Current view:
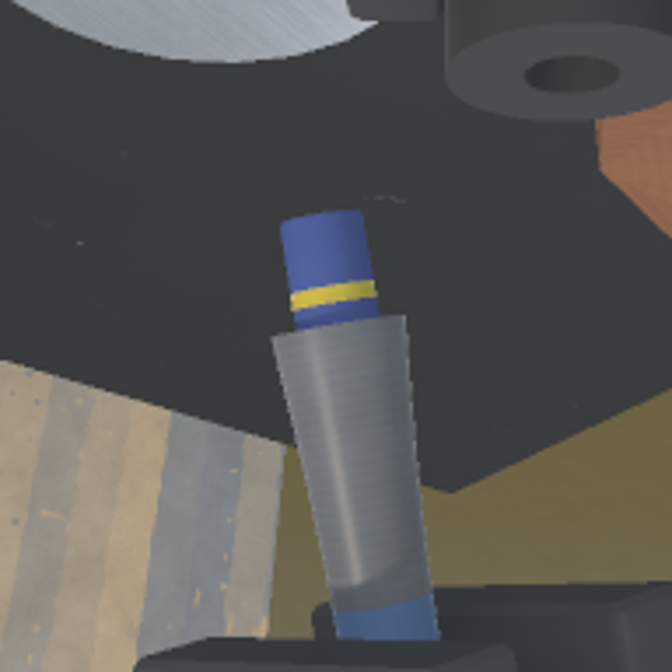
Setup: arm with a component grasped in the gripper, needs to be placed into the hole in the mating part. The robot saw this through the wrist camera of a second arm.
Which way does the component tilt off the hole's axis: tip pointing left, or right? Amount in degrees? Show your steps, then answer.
Tip at (320, 217)
20 mm back along its center line: (376, 564)
If it were straight, that would be at (311, 571)
The difference has a component of 60.6 px right
At about 18.05 px/mm, that's 60.6 / 18.05 = 3.4 mm
Its tail end leans asin(3.4 / 20) = 10° that way, so its tip points left
Final answer: 10 degrees left

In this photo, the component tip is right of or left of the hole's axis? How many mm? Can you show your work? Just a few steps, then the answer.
Tip at (320, 217), hole at (571, 75)
Gap along the axis ≈ 7.0 mm
Pushed straight in, it lands at (323, 106)
Its miss has a component of 248.0 px left
Scale that way ≈ 16.89 px/mm
Offset = 248.0 / 16.89 = 14.7 mm
Final answer: 14.7 mm left

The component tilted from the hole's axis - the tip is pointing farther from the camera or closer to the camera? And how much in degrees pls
12 degrees closer

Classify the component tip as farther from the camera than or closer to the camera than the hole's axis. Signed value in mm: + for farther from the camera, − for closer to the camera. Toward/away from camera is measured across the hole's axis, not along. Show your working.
Tip at (320, 217), hole at (571, 75)
Gap along the axis ≈ 7.0 mm
Pushed straight in, it lands at (323, 106)
Its miss has a component of 29.4 px farther from the camera
Scale that way ≈ 6.38 px/mm
Offset = 29.4 / 6.38 = 4.6 mm
Final answer: 4.6

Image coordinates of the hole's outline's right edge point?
(620, 75)

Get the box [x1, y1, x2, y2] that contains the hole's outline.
[523, 56, 620, 93]
